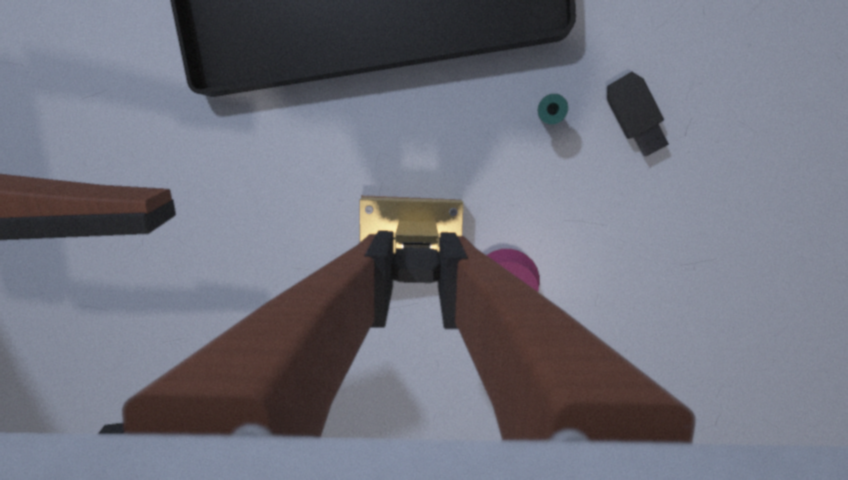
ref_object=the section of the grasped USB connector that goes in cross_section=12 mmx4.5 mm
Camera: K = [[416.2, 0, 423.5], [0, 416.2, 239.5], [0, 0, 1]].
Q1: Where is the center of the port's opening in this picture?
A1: x=416, y=248
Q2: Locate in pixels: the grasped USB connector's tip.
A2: x=416, y=249
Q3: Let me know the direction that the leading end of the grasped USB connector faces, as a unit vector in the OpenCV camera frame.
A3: [-0.01, -0.20, 0.98]
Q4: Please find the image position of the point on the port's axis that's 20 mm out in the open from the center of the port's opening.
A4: x=416, y=259
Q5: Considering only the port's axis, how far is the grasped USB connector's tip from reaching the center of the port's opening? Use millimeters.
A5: Hard to tell from nearly end-on: about 0 to 20 mm. A side view would settle it.
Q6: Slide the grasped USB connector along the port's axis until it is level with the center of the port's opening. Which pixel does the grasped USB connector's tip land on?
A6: x=416, y=248
